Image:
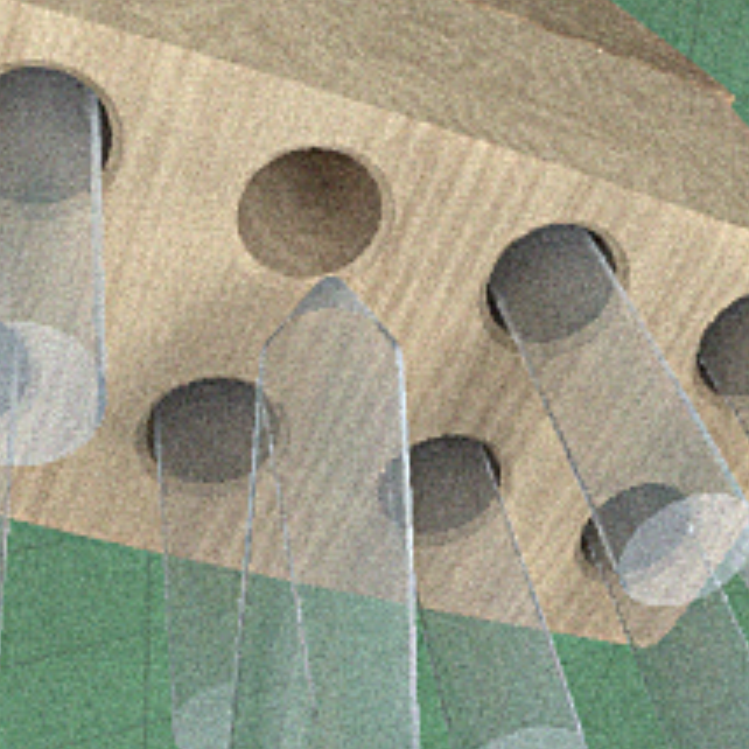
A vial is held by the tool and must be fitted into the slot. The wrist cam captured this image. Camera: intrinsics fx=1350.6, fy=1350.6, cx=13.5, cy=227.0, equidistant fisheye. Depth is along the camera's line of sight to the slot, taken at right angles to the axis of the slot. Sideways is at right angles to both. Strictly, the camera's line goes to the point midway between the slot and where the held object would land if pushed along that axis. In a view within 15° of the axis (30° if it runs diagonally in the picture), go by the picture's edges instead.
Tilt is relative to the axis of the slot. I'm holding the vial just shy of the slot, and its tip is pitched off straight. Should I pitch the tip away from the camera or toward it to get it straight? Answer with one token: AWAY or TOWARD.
AWAY
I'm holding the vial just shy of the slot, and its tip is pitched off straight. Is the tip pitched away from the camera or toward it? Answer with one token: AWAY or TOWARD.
TOWARD
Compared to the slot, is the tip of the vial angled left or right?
Right.
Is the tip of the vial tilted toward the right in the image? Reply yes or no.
yes
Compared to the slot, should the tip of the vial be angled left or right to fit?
Left.
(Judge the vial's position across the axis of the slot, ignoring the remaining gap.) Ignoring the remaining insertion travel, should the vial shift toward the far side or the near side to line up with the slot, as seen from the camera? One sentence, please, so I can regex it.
It should shift toward the near side.
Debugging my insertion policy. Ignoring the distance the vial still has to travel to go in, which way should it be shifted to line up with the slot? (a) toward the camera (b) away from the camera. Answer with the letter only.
a
